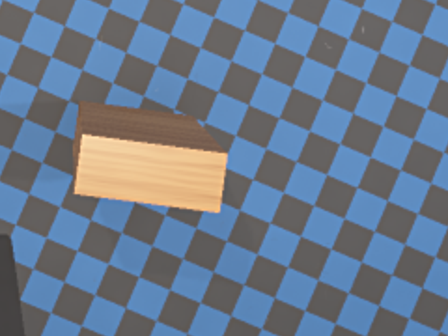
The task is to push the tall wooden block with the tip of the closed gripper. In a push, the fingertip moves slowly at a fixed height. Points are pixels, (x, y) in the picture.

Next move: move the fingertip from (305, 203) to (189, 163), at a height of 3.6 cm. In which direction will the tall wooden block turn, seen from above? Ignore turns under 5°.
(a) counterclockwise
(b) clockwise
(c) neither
c
